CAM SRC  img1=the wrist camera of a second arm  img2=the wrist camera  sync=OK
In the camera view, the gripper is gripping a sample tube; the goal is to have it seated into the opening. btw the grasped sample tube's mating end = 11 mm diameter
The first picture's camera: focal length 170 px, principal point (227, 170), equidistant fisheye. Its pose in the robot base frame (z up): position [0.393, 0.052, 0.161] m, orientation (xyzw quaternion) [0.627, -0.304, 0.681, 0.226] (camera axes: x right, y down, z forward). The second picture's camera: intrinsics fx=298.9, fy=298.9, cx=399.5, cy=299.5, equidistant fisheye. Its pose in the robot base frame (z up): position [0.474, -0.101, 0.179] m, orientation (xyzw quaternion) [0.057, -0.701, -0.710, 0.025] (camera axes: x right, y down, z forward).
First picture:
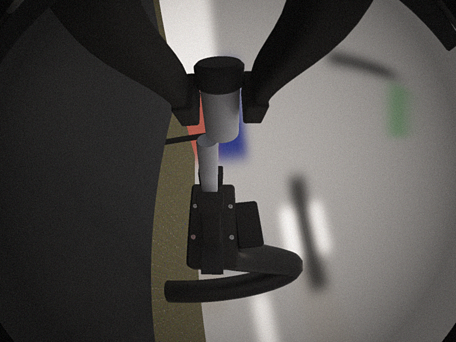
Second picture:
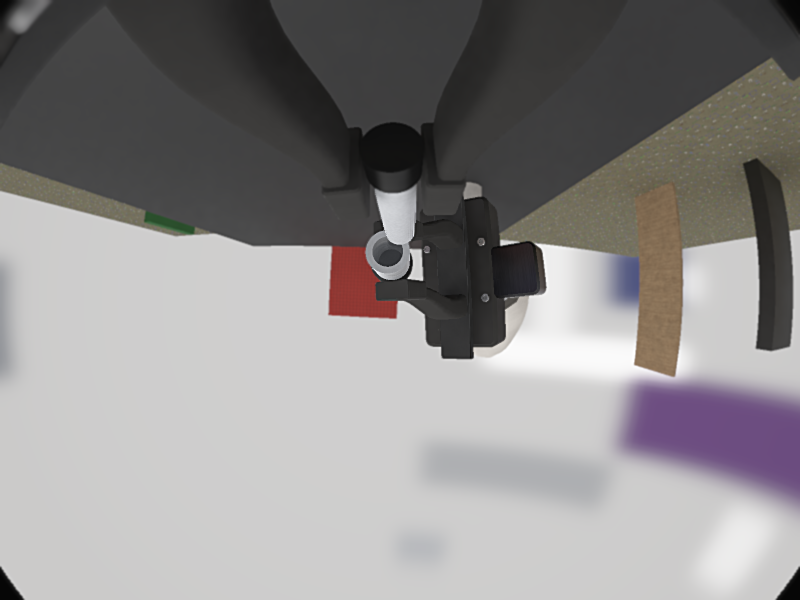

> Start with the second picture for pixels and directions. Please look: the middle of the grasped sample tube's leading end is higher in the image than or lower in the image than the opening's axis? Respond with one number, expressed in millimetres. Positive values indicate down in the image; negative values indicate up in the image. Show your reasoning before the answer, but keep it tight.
Tip at (400, 231), opening at (387, 251)
Gap along the axis ≈ 0.7 mm
Pushed straight in, it lands at (400, 231)
Its miss has a component of 19.5 px up in the image
Scale that way ≈ 2.6 px/mm
Offset = 19.5 / 2.6 = 7.5 mm
Final answer: -7.5
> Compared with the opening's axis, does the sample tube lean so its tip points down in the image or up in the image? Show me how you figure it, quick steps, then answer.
Tip at (400, 231)
50 mm back along its center line: (392, 157)
If it were straight, that would be at (393, 171)
The difference has a component of 14.8 px up in the image
At about 4.02 px/mm, that's 14.8 / 4.02 = 3.7 mm
Its tail end leans asin(3.7 / 50) = 4° that way, so its tip points down in the image
Final answer: Down
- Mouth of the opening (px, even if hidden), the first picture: (222, 131)
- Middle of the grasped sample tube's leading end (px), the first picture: (207, 140)
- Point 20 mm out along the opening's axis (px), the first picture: (223, 158)
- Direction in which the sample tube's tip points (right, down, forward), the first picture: [0.06, -0.61, -0.79]
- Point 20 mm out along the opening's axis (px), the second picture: (383, 239)
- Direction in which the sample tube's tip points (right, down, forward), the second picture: [0.03, 0.10, 0.99]
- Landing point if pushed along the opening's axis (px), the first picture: (207, 139)
